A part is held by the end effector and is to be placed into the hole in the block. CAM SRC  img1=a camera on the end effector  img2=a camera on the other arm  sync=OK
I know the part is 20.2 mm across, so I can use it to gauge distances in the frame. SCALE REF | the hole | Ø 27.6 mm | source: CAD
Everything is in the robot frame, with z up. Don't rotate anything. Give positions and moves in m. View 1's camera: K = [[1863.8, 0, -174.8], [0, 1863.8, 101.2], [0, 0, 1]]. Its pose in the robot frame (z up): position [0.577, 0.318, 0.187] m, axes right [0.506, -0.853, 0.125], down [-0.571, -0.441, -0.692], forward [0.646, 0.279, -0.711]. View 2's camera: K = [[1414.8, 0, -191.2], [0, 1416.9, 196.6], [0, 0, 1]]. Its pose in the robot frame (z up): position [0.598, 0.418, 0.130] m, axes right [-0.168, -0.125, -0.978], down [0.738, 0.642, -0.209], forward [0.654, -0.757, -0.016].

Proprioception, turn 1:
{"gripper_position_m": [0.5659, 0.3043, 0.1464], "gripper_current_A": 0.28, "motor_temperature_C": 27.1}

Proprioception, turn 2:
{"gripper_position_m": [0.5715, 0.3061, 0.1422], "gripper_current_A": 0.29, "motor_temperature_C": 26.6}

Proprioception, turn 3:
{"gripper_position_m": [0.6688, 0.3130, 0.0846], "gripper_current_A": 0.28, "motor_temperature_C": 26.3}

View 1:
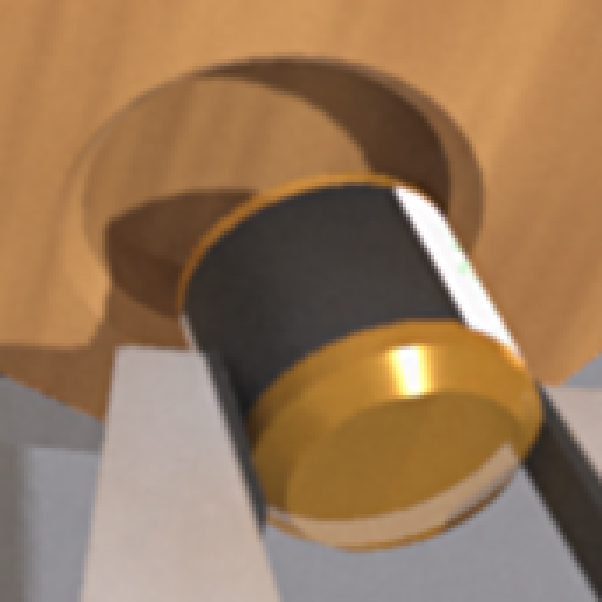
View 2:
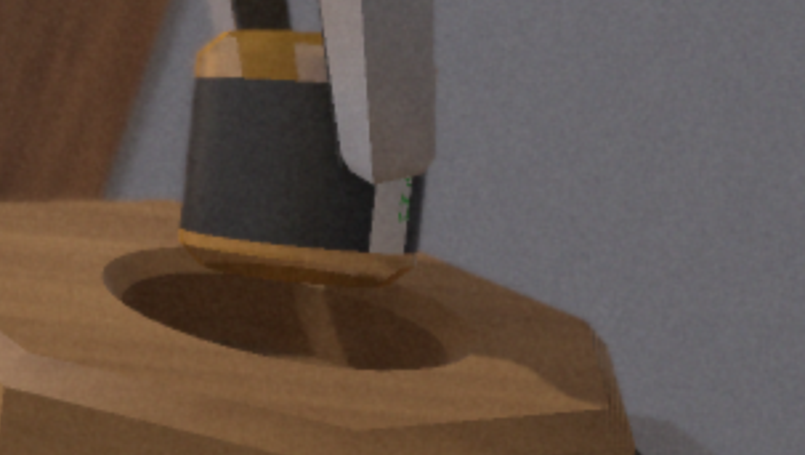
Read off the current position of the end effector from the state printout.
[0.6688, 0.3130, 0.0846]

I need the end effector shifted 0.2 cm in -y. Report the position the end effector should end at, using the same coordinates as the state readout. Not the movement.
[0.6688, 0.3110, 0.0846]

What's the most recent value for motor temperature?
26.3 C
